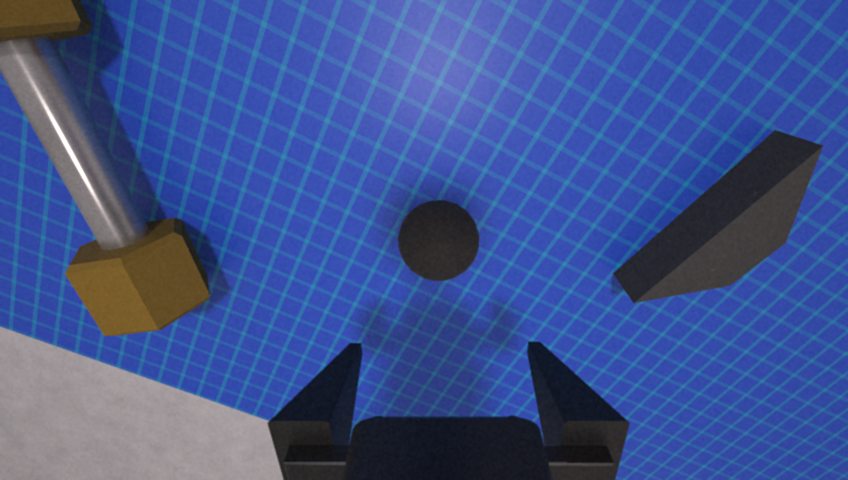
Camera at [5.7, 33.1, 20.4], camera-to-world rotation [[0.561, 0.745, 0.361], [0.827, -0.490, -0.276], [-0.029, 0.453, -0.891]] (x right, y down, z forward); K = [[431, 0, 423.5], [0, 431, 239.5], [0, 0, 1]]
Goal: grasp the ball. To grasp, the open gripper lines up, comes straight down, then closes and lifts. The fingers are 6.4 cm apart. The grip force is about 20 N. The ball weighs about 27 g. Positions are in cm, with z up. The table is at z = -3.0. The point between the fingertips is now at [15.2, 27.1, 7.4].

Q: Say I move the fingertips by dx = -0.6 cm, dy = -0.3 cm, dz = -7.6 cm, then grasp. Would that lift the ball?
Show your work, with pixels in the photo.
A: Open fingertips: [373, 248] and [491, 245]
Their height above the table: 2.7 cm
Way in: clear.
The fingers overlap it by 1.7 cm from their tips.
Width at the pads: 4.2 cm
Once gripped, the pads press on it about 10° from head-on.
Weight: about 27 g
Center of mass: [438, 240], 0.1 cm horizontally from the middle of where it's gripped
The pads can hold that.
Answer: Yes.
